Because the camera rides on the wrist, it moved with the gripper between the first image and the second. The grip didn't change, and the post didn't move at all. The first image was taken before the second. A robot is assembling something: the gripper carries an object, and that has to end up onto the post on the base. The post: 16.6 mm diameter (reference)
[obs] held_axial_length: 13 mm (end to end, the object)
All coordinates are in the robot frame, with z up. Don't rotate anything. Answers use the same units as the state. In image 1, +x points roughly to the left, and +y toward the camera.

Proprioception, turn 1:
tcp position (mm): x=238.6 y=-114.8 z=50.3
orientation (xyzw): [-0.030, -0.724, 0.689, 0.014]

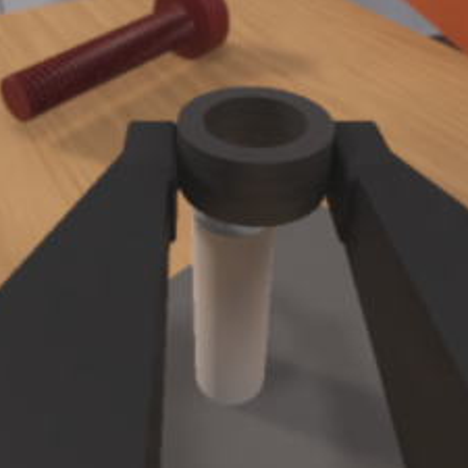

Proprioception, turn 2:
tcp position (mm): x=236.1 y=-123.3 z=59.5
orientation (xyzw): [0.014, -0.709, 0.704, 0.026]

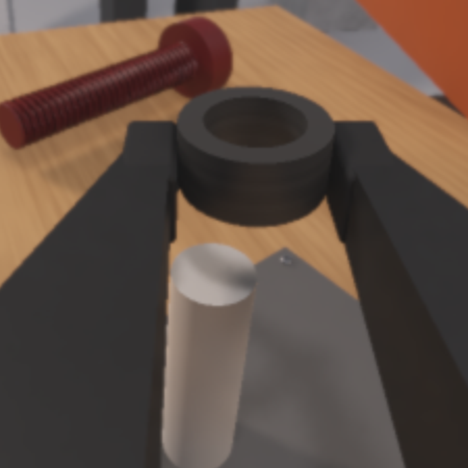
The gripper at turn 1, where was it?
x=238.6 y=-114.8 z=50.3
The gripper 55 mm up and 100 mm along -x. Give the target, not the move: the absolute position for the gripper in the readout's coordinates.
x=136.1 y=-123.3 z=114.5
